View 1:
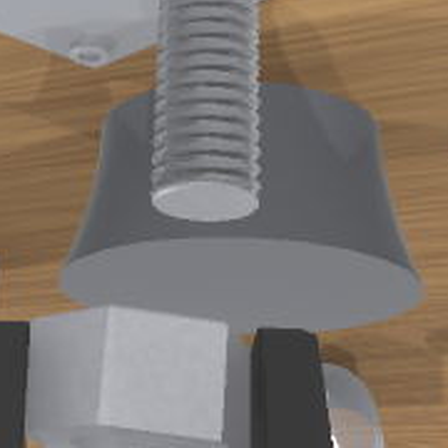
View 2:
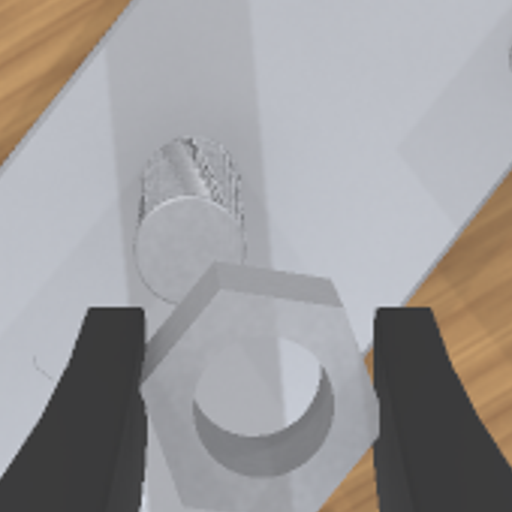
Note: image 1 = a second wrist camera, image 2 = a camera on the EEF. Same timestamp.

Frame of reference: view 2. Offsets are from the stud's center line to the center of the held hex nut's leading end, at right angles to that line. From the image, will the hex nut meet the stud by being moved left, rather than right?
Yes
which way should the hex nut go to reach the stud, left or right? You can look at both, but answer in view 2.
left
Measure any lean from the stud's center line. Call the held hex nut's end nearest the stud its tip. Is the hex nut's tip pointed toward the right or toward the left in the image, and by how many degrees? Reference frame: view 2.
Toward the left, 3°
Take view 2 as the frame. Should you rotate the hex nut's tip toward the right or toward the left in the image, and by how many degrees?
Toward the right, 3°
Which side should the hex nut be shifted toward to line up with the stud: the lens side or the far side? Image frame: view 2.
the lens side
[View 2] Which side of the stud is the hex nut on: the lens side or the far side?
the far side
